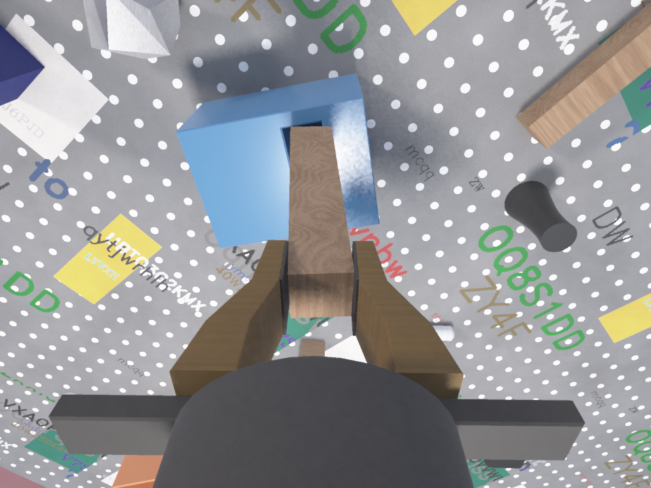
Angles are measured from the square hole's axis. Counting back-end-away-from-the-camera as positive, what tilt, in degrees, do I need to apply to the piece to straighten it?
-7 degrees
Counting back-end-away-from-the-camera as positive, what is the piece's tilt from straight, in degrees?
7 degrees
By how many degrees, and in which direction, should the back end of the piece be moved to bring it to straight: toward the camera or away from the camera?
7°, toward the camera
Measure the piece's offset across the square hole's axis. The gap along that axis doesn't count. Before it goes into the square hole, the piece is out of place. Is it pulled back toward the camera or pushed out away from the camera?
Pulled back
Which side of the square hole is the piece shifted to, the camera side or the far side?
The camera side, 3.1 mm.
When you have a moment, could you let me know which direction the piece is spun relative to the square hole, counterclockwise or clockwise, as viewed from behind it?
Clockwise
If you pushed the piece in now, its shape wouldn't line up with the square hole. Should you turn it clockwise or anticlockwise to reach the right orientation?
Turn it anticlockwise.
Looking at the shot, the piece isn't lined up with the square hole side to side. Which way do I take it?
Left
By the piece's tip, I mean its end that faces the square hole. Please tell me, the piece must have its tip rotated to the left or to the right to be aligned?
To the right.
